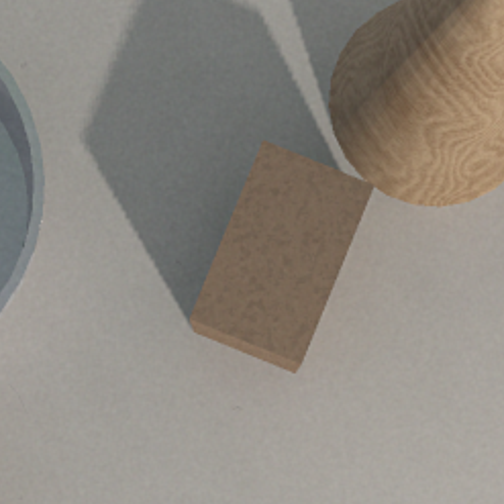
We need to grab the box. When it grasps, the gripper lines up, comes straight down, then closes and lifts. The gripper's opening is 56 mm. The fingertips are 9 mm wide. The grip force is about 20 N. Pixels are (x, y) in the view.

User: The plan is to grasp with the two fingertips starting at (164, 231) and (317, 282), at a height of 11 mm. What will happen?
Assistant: A finger hits the box on the way in.
